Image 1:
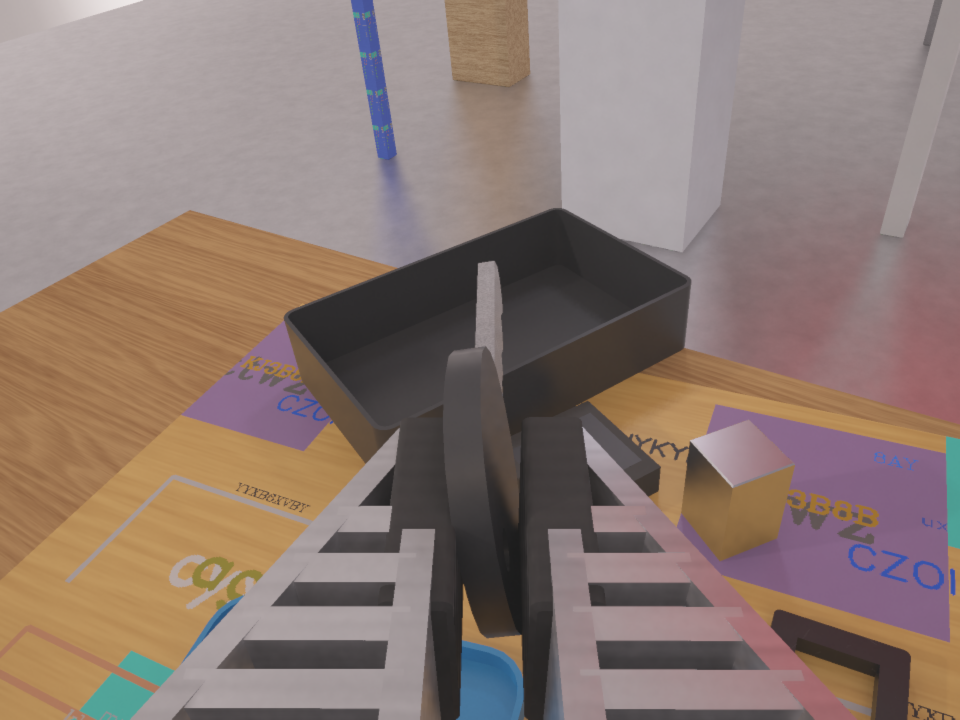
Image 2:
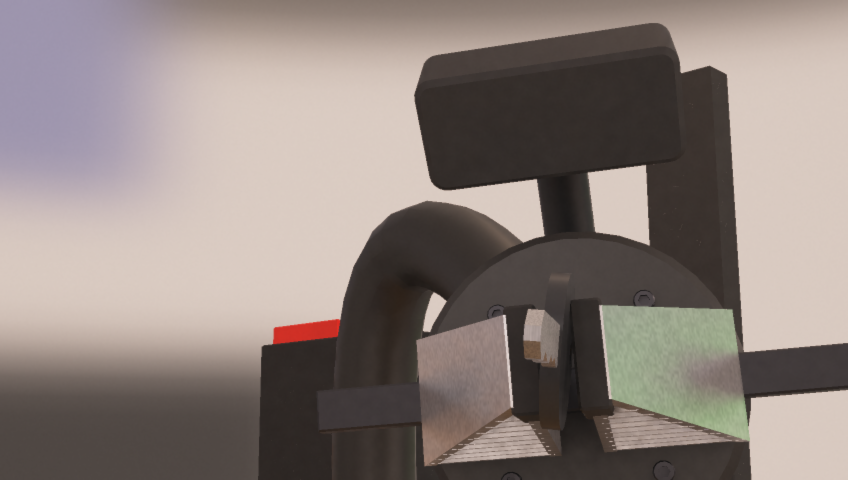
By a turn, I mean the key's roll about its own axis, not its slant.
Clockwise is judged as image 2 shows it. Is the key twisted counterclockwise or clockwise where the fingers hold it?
clockwise
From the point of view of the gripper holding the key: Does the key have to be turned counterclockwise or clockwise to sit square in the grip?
clockwise
